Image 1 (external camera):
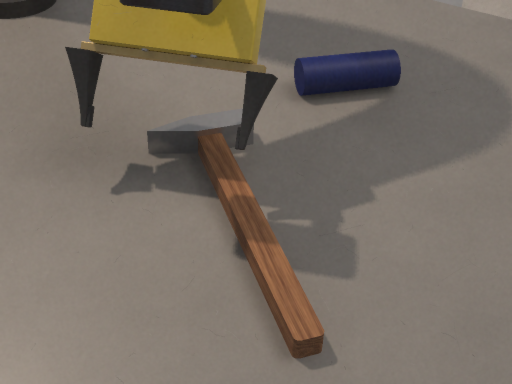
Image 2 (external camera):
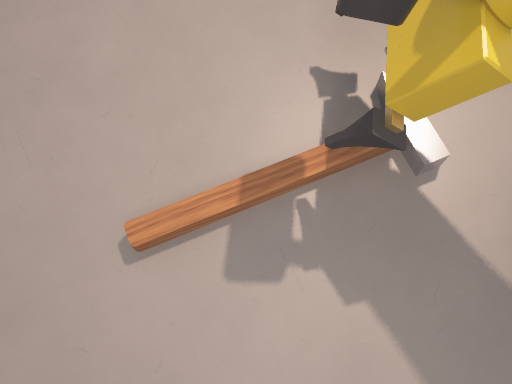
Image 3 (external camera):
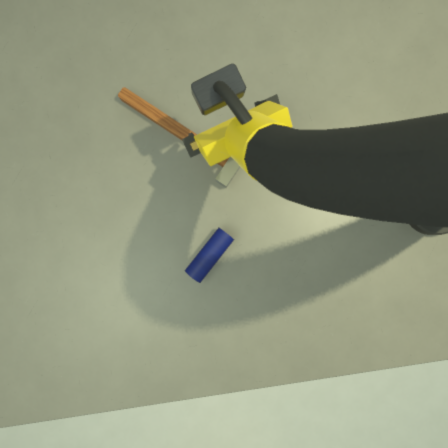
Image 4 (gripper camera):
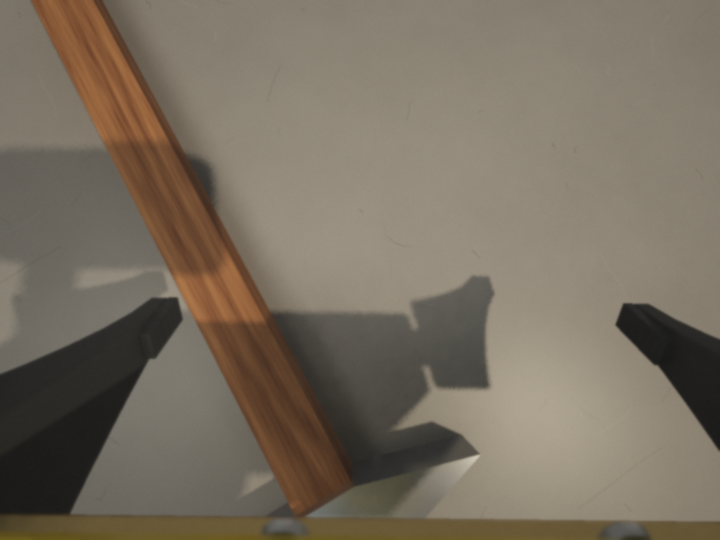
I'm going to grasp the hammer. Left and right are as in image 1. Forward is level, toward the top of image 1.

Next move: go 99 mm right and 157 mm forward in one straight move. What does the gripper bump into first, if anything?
Nothing
